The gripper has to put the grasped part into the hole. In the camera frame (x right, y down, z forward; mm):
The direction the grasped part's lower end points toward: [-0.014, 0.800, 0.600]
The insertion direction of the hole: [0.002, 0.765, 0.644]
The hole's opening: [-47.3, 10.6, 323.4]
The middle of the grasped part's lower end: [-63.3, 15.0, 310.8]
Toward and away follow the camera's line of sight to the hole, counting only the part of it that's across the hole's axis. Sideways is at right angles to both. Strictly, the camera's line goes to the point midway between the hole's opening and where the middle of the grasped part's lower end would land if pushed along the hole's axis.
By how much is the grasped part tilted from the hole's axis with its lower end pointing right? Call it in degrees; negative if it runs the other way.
-1.6
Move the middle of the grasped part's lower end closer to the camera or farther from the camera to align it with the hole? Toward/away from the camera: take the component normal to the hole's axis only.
farther
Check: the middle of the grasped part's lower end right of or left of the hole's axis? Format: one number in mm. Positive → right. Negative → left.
-18
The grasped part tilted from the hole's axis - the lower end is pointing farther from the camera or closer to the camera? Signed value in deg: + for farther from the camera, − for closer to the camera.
-2.9
